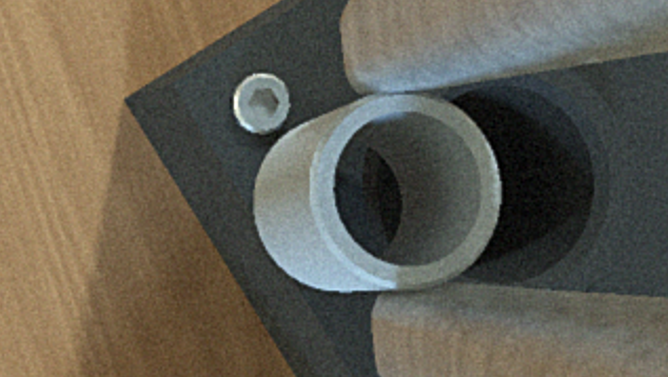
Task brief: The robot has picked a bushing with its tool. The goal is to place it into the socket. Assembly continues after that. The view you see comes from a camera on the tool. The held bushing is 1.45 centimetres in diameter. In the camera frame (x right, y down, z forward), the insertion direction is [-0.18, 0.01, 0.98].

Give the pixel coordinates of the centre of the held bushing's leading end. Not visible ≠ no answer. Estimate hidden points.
x=338, y=203

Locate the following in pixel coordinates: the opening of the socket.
x=506, y=184

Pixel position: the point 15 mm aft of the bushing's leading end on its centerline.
x=400, y=190

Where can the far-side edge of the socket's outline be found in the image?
x=599, y=189

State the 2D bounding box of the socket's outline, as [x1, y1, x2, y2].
[411, 85, 599, 284]

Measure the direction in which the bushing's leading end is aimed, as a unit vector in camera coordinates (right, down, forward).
[-0.19, 0.10, 0.98]

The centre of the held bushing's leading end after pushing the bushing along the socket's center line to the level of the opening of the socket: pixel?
x=335, y=203

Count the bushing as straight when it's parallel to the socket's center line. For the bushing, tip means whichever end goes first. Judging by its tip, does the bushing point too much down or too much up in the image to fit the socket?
down

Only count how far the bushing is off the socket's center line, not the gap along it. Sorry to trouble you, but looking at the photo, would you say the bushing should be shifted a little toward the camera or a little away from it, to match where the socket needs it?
away

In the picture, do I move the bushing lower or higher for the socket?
Move it higher in the picture.

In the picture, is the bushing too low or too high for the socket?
It's too low in the picture.

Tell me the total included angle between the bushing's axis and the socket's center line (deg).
5°
